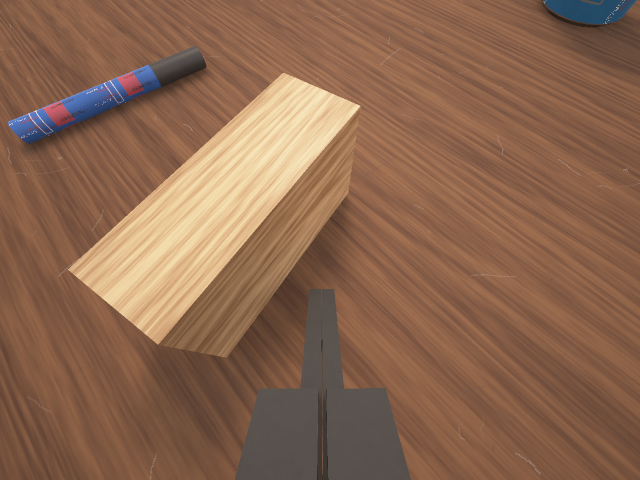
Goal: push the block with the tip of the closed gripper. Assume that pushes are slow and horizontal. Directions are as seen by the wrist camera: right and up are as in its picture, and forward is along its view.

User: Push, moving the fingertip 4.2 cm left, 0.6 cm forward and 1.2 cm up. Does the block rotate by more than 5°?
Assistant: Yes.

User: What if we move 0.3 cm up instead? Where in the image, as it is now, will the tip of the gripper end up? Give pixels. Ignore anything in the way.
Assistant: [321, 293]

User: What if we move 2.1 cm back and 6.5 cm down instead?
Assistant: [322, 457]

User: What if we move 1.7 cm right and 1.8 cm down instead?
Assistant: [355, 333]
